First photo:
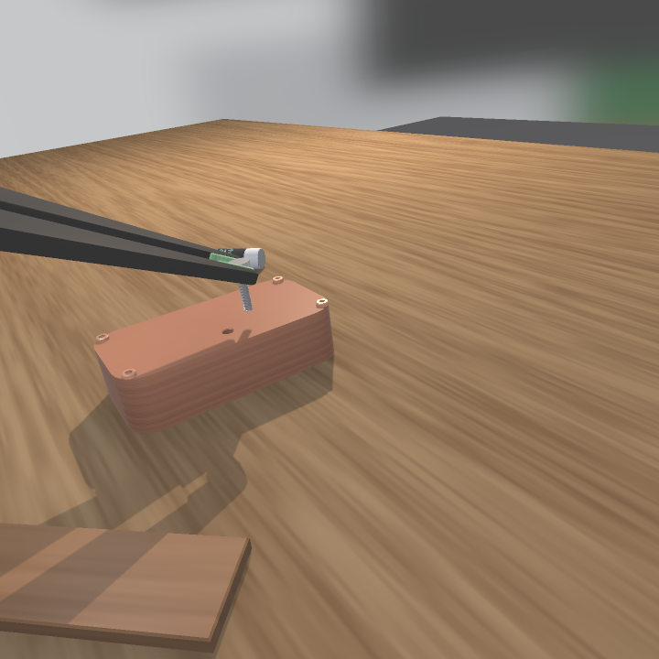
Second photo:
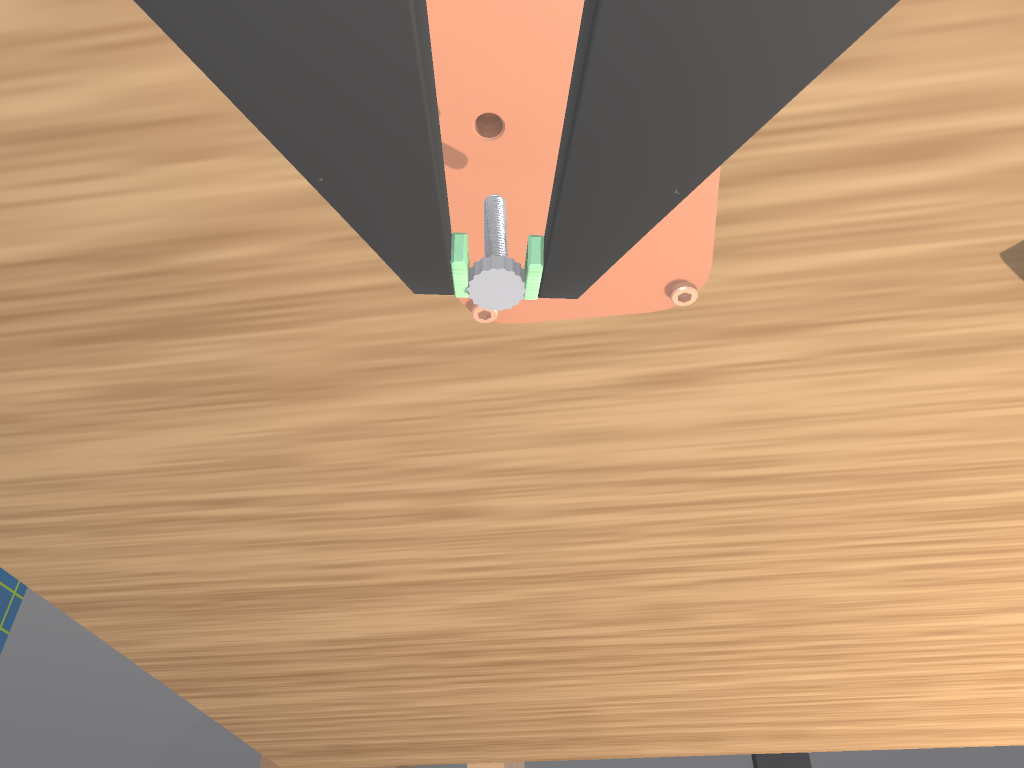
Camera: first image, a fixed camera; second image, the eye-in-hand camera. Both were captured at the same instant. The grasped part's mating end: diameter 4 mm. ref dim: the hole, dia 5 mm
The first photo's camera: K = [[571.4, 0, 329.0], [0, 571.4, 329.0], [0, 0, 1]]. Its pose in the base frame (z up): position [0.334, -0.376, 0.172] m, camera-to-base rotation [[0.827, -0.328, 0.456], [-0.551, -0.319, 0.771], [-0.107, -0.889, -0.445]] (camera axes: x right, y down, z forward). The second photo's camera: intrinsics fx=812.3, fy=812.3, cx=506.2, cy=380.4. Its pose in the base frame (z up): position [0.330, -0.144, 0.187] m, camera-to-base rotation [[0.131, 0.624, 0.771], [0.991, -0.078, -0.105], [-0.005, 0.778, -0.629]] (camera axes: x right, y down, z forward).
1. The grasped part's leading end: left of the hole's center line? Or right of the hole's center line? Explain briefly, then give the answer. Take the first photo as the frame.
Tip at (248, 309), hole at (227, 331)
Gap along the axis ≈ 6.6 mm
Pushed straight in, it lands at (251, 323)
Its miss has a component of 24.4 px right
Scale that way ≈ 2.28 px/mm
Offset = 24.4 / 2.28 = 10.7 mm
=> right
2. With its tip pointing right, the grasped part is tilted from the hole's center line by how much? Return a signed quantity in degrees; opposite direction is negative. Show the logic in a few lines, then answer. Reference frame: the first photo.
Tip at (248, 309)
20 mm back along its center line: (239, 267)
If it were straight, that would be at (240, 267)
The difference has a component of 1.0 px left
At about 2.36 px/mm, that's 1.0 / 2.36 = 0.4 mm
Its rear end leans asin(0.4 / 20) = 1° that way, so its tip points right
=> 1
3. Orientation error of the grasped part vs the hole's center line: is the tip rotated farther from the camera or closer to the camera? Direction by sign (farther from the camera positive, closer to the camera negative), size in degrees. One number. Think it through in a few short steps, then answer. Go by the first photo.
Tip at (248, 309)
20 mm back along its center line: (239, 267)
If it were straight, that would be at (240, 267)
The difference has a component of 0.4 px farther from the camera
At about 0.77 px/mm, that's 0.4 / 0.77 = 0.5 mm
Its rear end leans asin(0.5 / 20) = 1° that way, so its tip points closer to the camera
=> -1
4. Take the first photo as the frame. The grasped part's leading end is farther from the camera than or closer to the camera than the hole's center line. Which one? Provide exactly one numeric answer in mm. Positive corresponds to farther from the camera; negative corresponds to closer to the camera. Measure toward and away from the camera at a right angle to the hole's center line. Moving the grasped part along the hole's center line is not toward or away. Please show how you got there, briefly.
The first photo: tip at (248, 309), hole at (227, 331)
The second photo: tip at (494, 202), hole at (488, 126)
Let g be the gap along the axis, d the offset away from the first photo's camera, and s the offset to the right in the first photo
s ≈ 10.7 mm
In the first photo it looks 7.4 mm out along the axis: 0.91 g + 0.42 d - 0.01 s = 7.4
In the second photo it looks 1.5 mm across the axis (right is positive): 0.98 d - 0.19 s = 1.5
Solving: g = 6.6 mm, d = 3.6 mm
=> 3.6
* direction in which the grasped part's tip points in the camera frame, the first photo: [0.13, 0.89, 0.43]
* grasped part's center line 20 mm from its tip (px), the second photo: (496, 279)
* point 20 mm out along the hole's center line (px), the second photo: (486, 199)
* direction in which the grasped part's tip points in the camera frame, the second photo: [-0.02, -0.77, 0.64]
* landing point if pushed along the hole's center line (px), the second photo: (495, 179)
